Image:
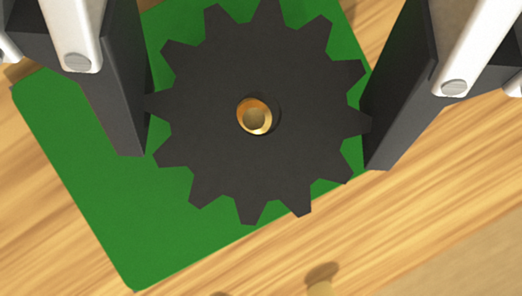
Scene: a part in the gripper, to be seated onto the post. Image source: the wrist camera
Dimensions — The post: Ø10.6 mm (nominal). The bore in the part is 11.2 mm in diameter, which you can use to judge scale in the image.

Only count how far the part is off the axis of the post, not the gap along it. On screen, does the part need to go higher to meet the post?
No

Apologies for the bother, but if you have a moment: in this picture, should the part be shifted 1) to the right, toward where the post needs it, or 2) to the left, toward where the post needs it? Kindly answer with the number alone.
2

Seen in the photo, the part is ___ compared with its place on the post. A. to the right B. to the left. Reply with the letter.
A
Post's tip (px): (253, 119)
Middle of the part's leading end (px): (257, 112)
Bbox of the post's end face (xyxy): [242, 107, 265, 130]
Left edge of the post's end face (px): (242, 119)
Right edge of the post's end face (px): (265, 119)
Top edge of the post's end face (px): (253, 107)
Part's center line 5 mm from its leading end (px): (258, 113)
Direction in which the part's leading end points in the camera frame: [-0.04, -0.12, 0.99]

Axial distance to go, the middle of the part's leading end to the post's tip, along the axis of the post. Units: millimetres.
Can't tell exactly when looking along the axis: about 0 to 13 mm. A look from the side would settle it.
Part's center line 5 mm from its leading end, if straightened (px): (258, 113)
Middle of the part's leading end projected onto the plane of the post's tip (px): (256, 110)
